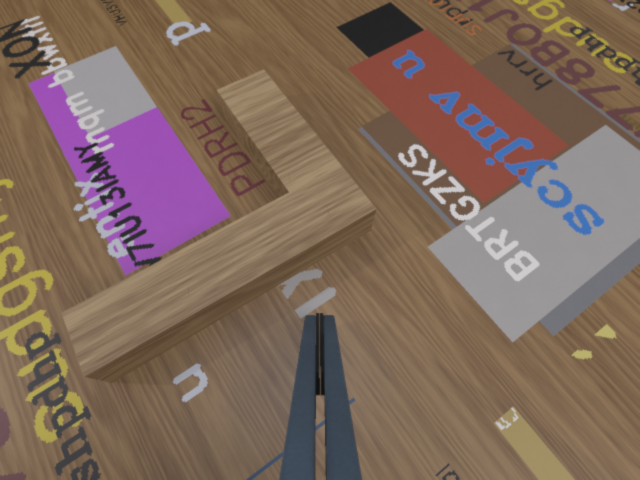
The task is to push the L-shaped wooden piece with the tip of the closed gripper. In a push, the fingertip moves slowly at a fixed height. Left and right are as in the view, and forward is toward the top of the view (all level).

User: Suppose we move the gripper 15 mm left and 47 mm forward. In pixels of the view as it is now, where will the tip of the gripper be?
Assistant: [285, 220]

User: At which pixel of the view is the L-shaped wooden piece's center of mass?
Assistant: [251, 215]

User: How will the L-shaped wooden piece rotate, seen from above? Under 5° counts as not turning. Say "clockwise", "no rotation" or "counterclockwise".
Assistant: counterclockwise

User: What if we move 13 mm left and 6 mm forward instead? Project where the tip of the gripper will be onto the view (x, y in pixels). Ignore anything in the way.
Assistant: [288, 308]
